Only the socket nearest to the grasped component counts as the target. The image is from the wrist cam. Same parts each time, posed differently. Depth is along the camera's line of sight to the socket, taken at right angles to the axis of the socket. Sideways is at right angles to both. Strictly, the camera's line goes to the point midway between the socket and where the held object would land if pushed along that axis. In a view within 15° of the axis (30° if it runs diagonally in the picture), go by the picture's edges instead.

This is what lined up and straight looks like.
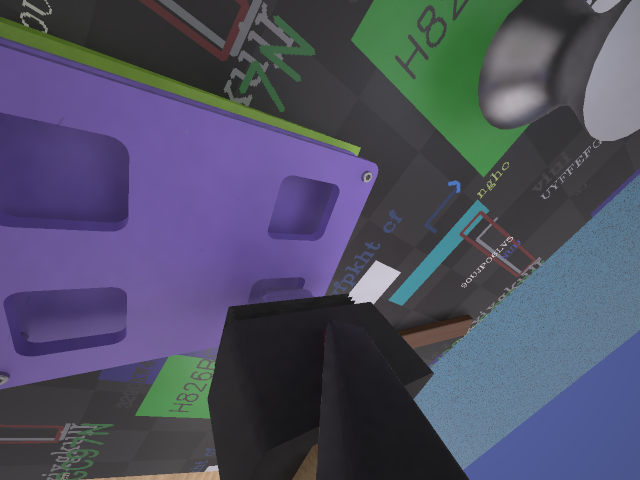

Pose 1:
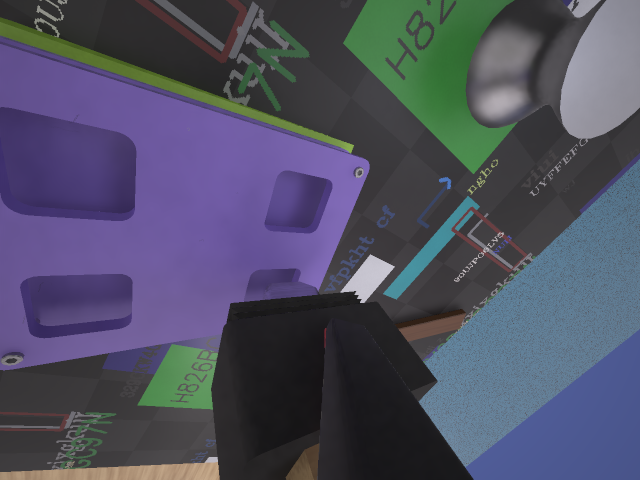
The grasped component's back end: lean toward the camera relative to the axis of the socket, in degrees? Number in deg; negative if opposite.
-1

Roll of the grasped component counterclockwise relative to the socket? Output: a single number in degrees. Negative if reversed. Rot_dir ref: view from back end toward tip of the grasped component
3

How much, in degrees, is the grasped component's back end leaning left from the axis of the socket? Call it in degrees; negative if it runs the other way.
5

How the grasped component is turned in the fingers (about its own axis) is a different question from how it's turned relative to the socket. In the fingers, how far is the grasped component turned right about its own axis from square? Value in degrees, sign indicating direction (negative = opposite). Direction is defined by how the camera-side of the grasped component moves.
-3

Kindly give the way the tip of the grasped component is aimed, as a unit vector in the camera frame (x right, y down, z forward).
[-0.41, -0.57, 0.71]

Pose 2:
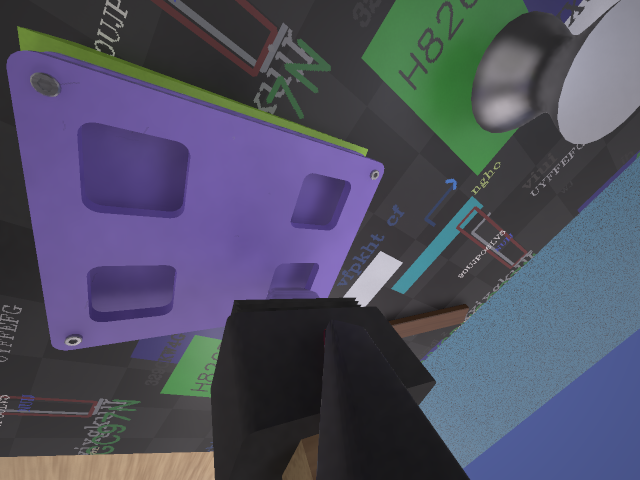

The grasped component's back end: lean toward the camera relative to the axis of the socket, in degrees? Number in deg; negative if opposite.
5

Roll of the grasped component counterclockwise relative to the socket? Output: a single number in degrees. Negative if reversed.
0

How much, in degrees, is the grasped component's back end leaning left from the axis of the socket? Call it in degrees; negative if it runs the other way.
4

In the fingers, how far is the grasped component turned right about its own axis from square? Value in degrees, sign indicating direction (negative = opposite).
0

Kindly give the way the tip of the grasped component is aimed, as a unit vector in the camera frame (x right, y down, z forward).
[-0.39, -0.50, 0.78]

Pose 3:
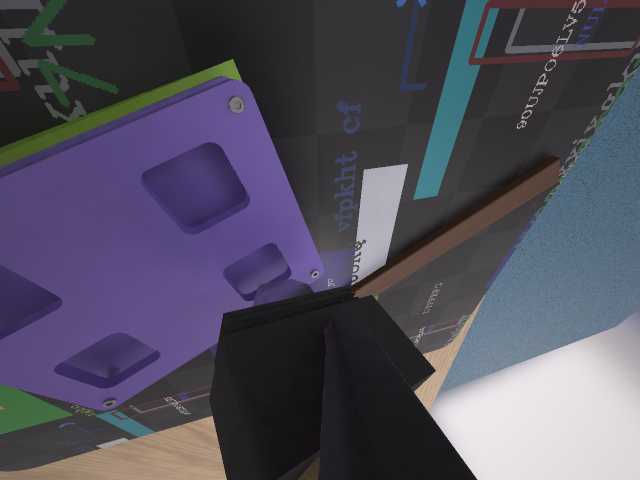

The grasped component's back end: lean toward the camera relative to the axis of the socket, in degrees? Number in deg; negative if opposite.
-7

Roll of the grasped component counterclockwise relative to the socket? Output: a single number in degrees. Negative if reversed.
-35

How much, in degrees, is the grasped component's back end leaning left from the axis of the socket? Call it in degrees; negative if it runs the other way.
-1

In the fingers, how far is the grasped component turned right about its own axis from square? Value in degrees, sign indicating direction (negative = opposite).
-4

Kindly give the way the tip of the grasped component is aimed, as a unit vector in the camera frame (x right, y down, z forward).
[-0.50, -0.60, 0.62]

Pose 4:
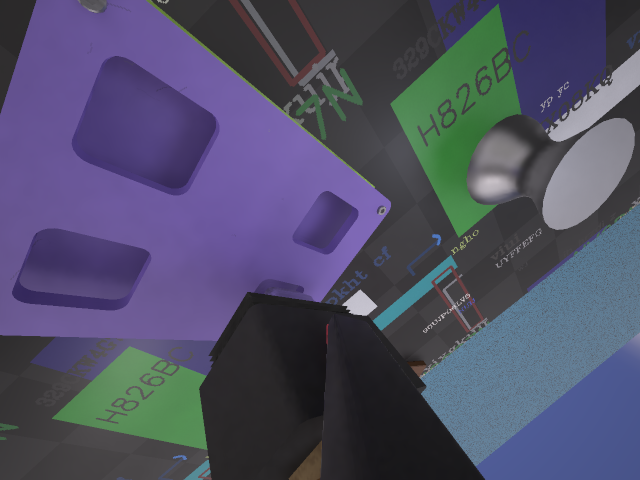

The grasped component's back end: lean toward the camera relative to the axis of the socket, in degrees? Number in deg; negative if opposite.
0

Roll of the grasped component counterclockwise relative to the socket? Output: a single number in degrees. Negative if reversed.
2

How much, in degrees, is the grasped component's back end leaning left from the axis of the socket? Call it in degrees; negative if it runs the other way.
0

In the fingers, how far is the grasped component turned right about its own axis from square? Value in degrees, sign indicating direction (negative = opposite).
16

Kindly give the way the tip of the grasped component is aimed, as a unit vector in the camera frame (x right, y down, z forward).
[-0.47, -0.52, 0.71]

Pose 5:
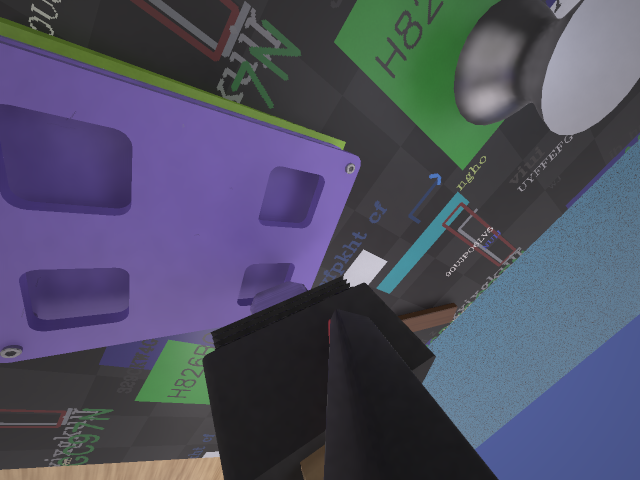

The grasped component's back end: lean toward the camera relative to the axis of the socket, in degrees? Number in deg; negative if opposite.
0

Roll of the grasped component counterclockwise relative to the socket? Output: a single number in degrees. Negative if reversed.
23

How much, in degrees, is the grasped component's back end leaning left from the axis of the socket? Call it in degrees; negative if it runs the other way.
0

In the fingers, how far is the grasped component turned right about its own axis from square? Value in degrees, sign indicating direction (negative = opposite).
-23

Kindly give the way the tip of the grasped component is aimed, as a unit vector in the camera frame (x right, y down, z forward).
[-0.49, -0.52, 0.70]

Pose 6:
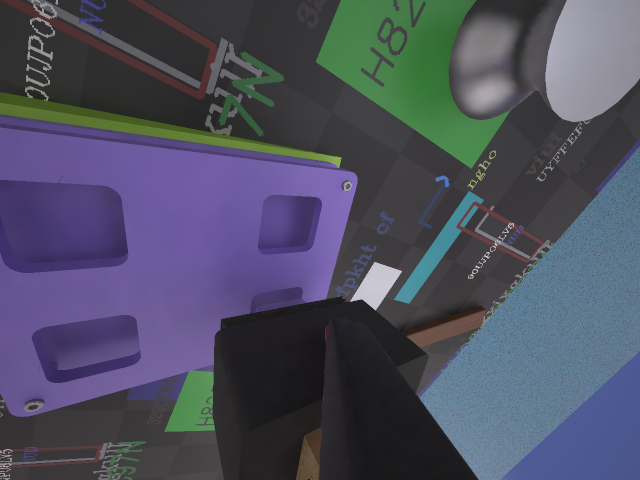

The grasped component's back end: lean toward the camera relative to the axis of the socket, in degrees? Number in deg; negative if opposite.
6

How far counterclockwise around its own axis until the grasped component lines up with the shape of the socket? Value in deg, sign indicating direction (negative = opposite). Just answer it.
0

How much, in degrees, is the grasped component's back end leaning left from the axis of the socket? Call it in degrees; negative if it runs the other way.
-3

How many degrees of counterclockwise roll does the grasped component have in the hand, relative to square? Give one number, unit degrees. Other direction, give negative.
6

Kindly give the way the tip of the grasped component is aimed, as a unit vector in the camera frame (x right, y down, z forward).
[-0.50, -0.35, 0.79]

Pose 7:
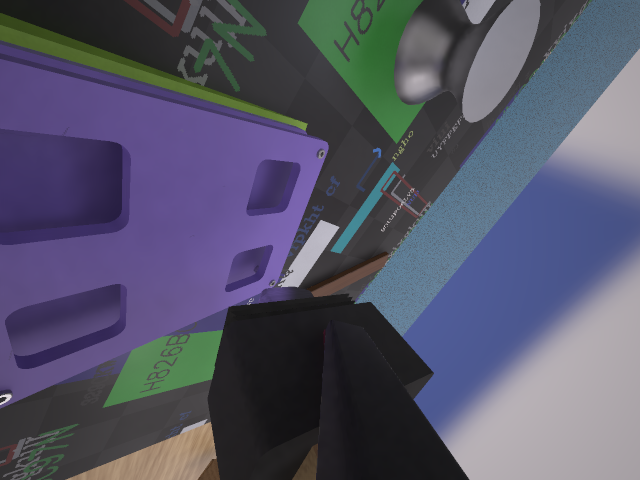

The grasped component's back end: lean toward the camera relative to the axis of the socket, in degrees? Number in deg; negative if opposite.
18

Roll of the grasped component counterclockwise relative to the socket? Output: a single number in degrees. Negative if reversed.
0

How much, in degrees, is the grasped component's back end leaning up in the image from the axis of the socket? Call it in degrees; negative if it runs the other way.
-14

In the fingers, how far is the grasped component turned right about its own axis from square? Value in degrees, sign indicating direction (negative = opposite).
0

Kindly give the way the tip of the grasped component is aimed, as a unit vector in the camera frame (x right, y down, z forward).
[-0.47, -0.52, 0.71]
